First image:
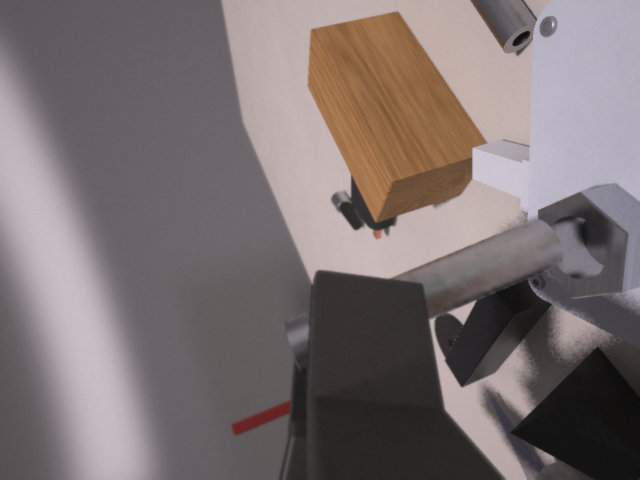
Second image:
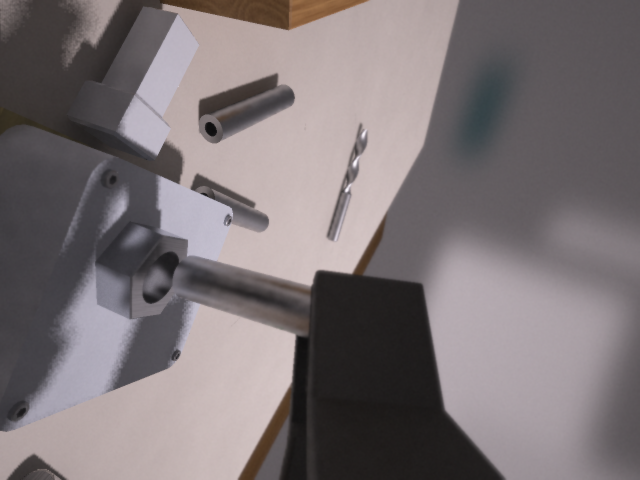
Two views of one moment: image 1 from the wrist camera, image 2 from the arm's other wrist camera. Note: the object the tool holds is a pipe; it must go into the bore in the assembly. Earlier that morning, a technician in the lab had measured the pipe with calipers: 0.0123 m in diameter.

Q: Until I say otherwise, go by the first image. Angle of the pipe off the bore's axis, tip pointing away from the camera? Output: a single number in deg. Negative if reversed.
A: -12

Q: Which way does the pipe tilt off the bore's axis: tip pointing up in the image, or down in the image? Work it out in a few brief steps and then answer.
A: Tip at (544,242)
50 mm back along its center line: (350,323)
If it were straight, that would be at (350,296)
The difference has a component of 26.9 px down in the image
At about 4.61 px/mm, that's 26.9 / 4.61 = 5.8 mm
Its back end leans asin(5.8 / 50) = 7° that way, so its tip points up in the image
So: up

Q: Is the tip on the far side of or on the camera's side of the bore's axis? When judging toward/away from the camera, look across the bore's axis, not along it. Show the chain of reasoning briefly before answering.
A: The first image: tip at (544,242), bore at (575,248)
The second image: tip at (188,276), bore at (161,277)
Let g be the gap along the axis, d the offset away from the first image's camera, and s the offset downward in the first image
s ≈ -3.1 mm
In the first image it looks 5.5 mm out along the axis: 0.71 g + 0.7 d + 0.01 s = 5.5
In the second image it looks 6.3 mm out along the axis: 0.88 g - 0.32 d - 0.36 s = 6.3
Solving: g = 6.4 mm, d = 1.4 mm
So: far side
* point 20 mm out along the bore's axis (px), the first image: (504,268)
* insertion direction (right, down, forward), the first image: [0.94, -0.22, 0.24]
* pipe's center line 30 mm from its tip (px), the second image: (280,303)
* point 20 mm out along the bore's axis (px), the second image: (224,304)
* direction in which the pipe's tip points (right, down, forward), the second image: [-0.90, -0.19, 0.39]
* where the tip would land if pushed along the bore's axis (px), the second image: (169,268)
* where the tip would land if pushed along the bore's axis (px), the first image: (565,237)

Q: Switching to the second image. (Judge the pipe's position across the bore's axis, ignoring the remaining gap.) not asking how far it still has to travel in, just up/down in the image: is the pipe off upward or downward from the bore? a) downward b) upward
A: b

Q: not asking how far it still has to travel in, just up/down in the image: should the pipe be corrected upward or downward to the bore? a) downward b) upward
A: a

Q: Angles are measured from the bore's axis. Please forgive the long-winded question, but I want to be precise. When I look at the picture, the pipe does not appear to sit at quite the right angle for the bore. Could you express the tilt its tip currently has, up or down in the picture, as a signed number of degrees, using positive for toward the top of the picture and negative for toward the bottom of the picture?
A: -5°

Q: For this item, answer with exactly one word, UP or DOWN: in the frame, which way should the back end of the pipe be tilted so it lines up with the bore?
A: DOWN

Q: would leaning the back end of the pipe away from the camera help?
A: yes

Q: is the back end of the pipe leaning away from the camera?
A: no
